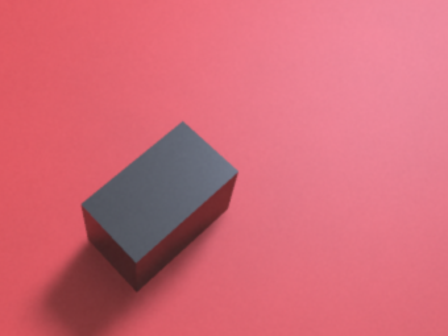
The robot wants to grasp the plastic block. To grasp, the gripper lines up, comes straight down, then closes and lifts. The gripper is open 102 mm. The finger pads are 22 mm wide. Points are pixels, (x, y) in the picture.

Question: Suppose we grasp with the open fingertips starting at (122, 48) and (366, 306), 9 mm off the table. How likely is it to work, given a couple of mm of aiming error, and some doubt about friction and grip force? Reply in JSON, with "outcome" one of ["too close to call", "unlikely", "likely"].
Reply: {"outcome": "too close to call"}
